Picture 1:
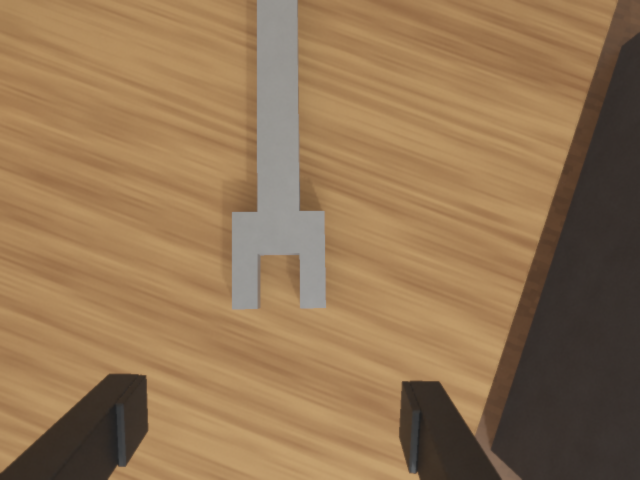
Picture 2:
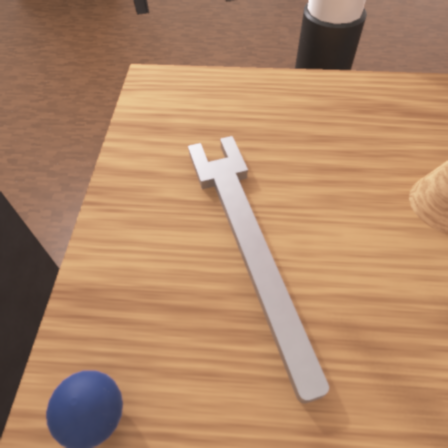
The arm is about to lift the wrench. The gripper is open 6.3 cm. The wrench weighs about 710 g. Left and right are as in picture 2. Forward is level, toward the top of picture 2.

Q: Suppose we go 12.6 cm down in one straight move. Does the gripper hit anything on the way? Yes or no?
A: No
